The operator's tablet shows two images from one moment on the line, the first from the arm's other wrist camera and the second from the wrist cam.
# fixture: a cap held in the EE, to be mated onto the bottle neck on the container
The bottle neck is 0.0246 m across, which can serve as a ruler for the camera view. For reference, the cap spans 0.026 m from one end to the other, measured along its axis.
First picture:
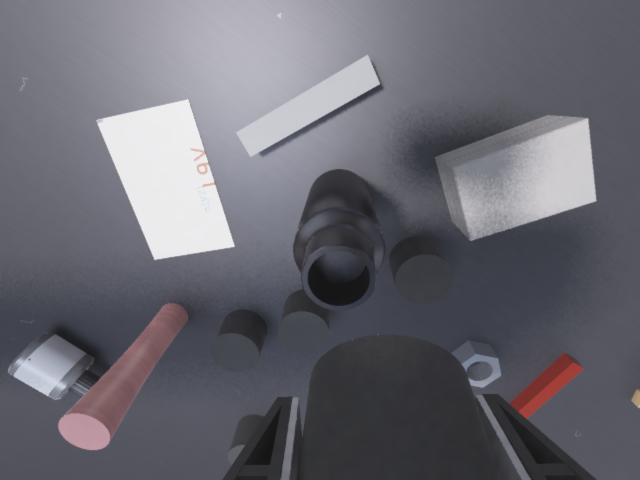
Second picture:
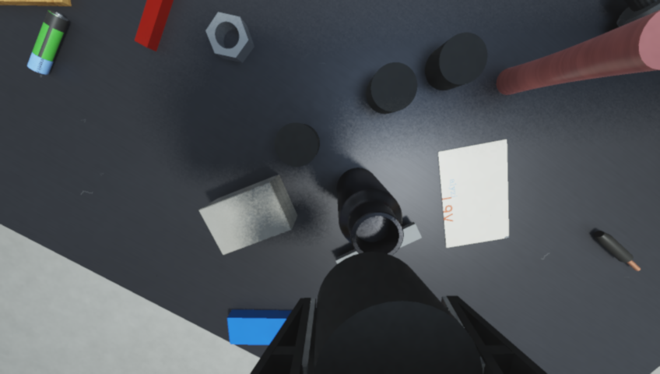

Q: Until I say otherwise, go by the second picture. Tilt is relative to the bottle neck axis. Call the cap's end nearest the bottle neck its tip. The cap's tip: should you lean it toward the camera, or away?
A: toward
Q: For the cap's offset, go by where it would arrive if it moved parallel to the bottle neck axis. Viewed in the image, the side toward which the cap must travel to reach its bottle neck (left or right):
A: Right
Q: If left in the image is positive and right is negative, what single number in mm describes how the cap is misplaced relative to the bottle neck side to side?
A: +9.3 mm
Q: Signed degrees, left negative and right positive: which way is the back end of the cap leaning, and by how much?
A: +5°
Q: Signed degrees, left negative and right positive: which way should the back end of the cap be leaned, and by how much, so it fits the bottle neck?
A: -5°
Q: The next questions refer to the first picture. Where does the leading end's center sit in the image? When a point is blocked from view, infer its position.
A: (386, 387)
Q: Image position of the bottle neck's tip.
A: (338, 279)
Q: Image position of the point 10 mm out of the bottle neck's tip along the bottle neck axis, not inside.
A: (338, 296)
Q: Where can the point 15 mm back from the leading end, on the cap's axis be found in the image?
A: (393, 470)
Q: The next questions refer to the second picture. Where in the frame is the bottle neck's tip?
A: (377, 236)
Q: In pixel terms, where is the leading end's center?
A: (370, 304)
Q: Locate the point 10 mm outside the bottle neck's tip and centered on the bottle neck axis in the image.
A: (381, 246)
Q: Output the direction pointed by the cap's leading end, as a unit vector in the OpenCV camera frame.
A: [-0.03, -0.07, 1.00]
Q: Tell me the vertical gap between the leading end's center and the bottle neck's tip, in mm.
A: 44.1 mm
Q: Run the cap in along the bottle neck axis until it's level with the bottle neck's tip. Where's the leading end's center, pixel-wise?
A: (356, 237)
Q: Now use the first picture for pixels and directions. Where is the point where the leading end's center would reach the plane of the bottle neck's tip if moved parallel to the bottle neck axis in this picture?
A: (369, 279)
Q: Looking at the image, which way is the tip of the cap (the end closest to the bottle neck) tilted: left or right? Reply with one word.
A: right
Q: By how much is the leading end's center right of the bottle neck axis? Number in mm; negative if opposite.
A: 9.7
